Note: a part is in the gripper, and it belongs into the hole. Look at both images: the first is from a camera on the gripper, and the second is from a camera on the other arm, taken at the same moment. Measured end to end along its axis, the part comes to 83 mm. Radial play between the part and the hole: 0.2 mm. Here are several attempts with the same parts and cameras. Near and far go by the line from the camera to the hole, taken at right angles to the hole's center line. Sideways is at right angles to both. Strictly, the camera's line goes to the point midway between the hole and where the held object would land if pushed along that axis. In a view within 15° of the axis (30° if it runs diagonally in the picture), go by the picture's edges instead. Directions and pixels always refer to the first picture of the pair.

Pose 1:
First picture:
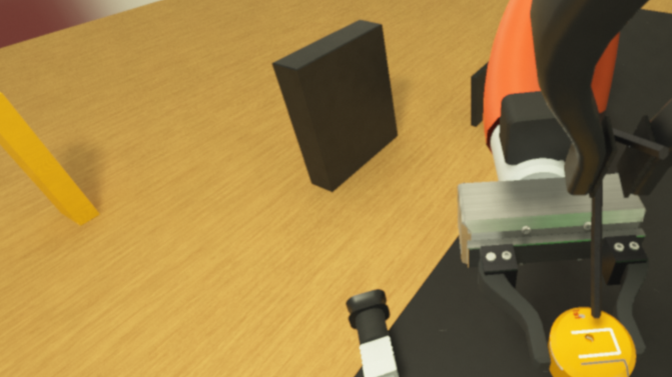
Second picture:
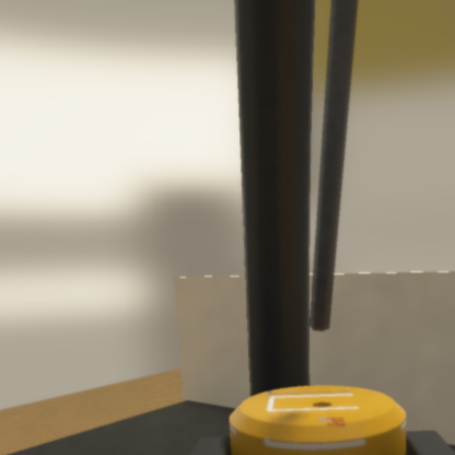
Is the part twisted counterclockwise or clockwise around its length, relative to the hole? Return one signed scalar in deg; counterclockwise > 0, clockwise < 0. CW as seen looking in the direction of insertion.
18
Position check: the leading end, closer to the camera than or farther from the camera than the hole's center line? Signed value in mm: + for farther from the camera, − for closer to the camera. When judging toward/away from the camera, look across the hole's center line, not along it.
1.0
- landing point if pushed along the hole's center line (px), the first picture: [589, 335]

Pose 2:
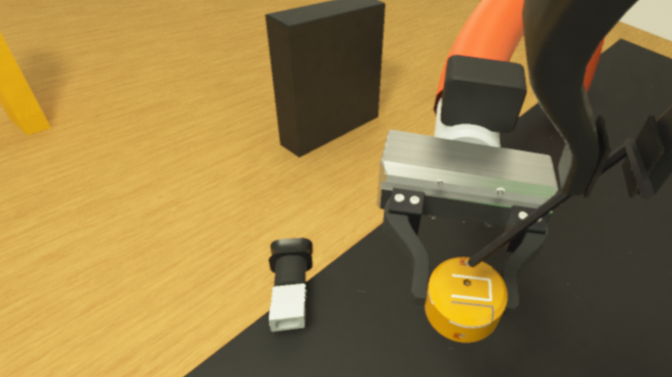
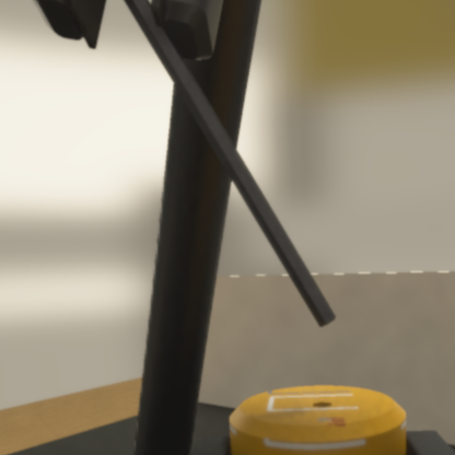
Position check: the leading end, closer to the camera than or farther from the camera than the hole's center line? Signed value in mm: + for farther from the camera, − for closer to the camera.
-2.6
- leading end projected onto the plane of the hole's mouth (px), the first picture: [463, 286]
